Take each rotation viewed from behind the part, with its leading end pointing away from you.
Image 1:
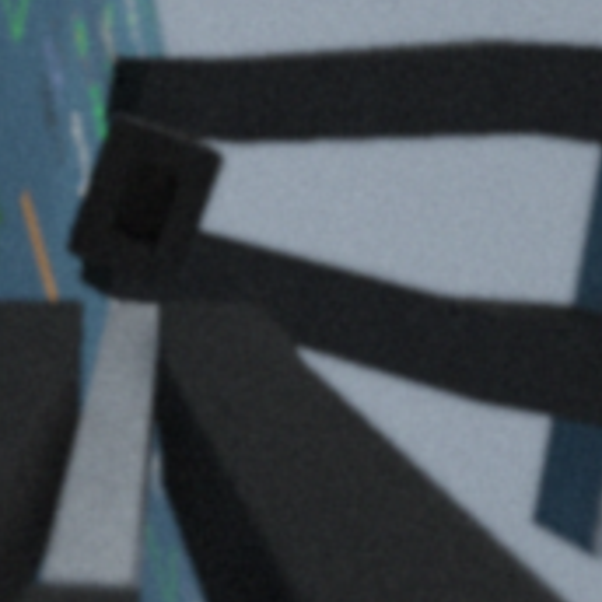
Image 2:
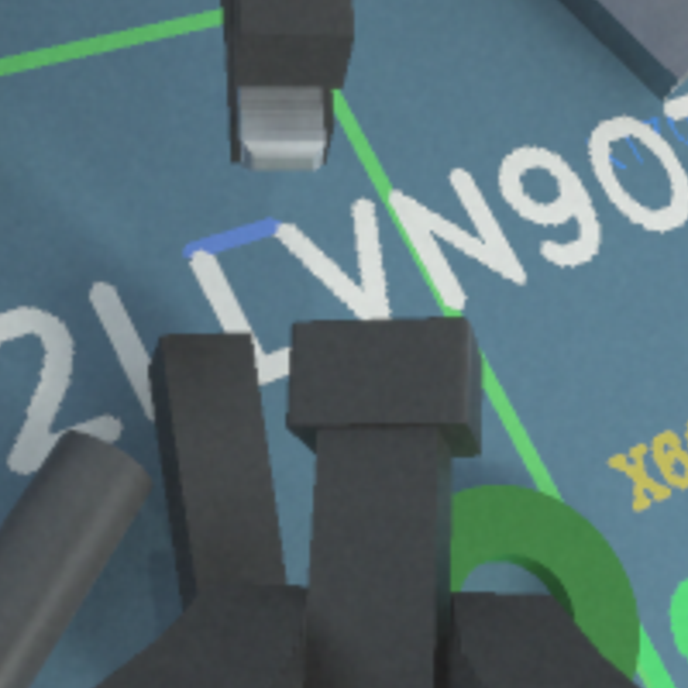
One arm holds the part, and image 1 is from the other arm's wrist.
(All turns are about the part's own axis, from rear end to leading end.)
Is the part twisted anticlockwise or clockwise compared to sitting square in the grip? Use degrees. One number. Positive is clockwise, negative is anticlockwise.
-11
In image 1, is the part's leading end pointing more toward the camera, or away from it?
toward
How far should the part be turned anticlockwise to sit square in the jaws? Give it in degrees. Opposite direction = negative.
-11
